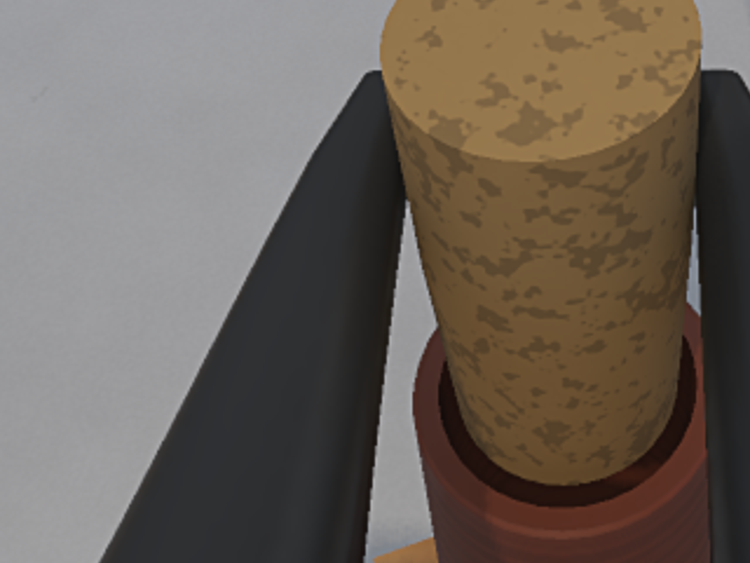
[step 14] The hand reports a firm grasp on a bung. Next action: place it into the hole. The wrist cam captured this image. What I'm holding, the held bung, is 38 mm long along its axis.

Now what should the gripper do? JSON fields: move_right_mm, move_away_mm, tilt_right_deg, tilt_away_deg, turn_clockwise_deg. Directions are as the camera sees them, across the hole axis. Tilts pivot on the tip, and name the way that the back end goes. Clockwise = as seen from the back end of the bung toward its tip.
{"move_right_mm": 0.0, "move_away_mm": -0.1, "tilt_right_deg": 0, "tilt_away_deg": 0, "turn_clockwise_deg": 0}

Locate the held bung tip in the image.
(567, 379)

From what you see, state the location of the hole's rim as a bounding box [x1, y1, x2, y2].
[439, 272, 696, 507]

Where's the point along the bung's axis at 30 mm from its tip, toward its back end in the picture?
(547, 114)

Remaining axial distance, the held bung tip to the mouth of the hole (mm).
0.2 mm

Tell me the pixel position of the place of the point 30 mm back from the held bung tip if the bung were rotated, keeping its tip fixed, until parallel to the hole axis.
(546, 112)

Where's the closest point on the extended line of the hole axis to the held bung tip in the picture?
(567, 380)

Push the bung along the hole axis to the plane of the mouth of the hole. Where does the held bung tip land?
(567, 380)
